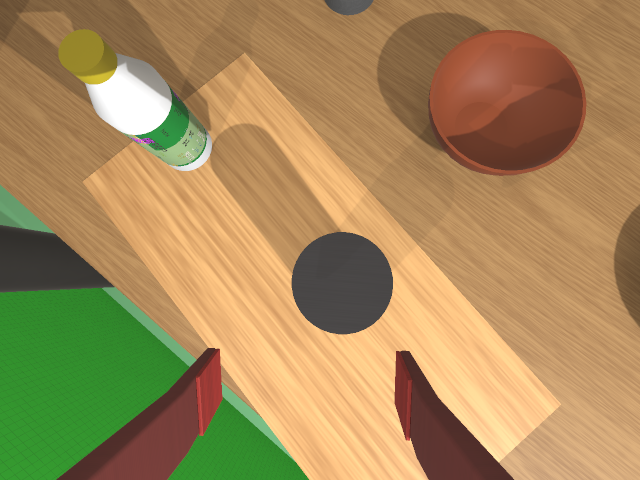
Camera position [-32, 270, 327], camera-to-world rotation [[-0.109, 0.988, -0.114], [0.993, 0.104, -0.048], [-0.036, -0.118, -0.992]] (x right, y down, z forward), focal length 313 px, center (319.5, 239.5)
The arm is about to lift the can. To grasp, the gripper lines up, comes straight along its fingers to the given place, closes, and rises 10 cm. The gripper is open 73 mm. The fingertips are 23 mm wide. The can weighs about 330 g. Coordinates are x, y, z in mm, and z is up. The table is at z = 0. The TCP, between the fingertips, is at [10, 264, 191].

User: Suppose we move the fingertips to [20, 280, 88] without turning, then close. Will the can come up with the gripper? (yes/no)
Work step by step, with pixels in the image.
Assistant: Open fingertips: [289, 348] and [388, 349]
Their height above the table: 88 mm
Way in: clear.
Between the pads: nothing. They close 6 mm to the side of it.
Answer: no

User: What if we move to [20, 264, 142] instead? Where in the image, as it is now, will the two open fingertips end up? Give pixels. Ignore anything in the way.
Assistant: [248, 365] and [376, 367]

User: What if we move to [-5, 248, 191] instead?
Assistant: [190, 333] and [359, 335]

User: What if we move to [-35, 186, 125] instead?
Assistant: [150, 258] and [260, 258]

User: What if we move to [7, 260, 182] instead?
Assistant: [220, 360] and [382, 362]
